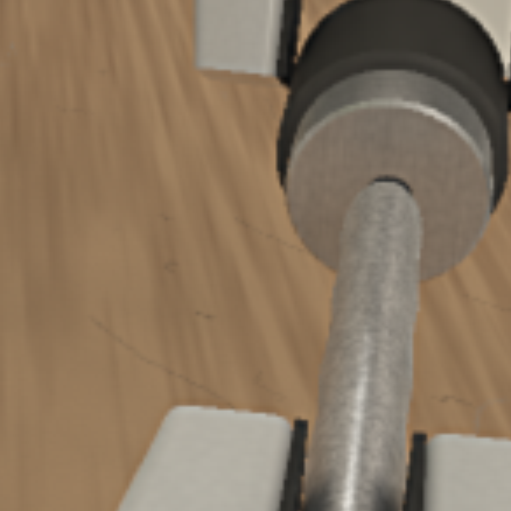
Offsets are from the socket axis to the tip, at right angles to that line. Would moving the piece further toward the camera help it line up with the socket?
No

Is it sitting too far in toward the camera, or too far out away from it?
Too far in toward the camera
